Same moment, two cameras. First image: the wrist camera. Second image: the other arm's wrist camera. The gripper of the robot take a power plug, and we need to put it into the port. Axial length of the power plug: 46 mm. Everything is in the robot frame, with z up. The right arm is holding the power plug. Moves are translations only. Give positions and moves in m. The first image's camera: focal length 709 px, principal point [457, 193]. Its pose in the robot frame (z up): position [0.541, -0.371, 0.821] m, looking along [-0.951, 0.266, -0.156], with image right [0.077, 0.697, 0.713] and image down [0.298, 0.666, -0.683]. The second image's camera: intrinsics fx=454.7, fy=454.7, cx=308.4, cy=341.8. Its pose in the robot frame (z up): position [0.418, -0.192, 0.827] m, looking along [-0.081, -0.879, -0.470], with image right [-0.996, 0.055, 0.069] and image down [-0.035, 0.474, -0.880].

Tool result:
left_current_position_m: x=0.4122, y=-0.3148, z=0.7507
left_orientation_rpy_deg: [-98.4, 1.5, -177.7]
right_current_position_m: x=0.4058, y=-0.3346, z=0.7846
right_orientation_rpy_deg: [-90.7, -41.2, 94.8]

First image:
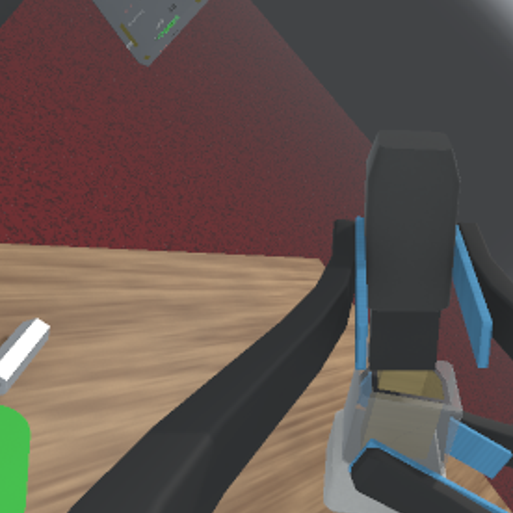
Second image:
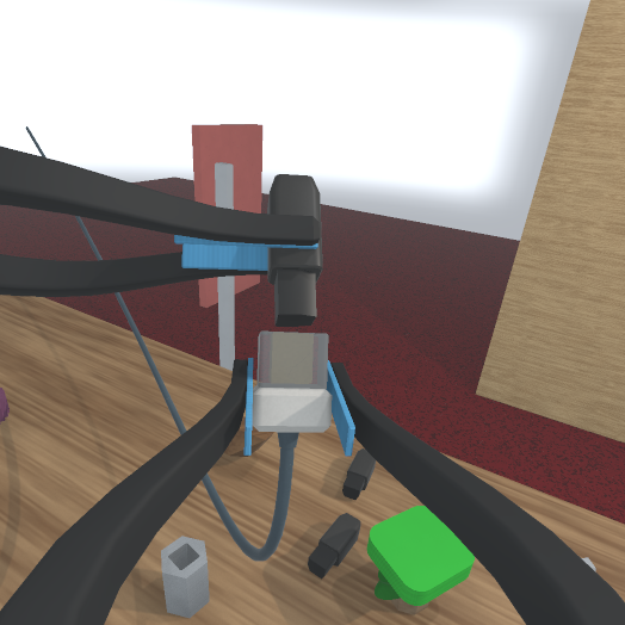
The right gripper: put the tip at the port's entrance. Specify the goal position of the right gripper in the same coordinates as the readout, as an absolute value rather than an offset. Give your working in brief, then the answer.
Now at x=0.4058, y=-0.3346, z=0.7846
Move by x=0.0012, y=0.0046, z=-0.0020
x: 0.4058 + 0.0012 = 0.4070
y: -0.3346 + 0.0046 = -0.3300
z: 0.7846 - 0.0020 = 0.7826
Final answer: x=0.4070, y=-0.3300, z=0.7826
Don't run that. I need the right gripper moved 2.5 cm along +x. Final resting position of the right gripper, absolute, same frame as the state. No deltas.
x=0.4308, y=-0.3346, z=0.7846
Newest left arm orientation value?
[-98.4, 1.5, -177.7]
